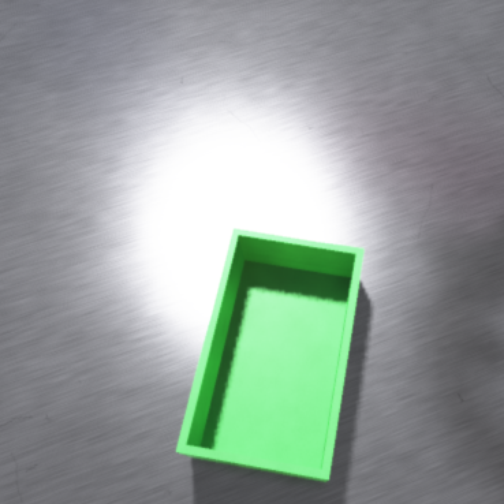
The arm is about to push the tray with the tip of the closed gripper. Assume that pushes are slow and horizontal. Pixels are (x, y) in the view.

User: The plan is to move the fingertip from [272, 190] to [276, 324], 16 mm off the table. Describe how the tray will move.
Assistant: It slides along with almost no turn.

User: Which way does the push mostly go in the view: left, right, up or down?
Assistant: down
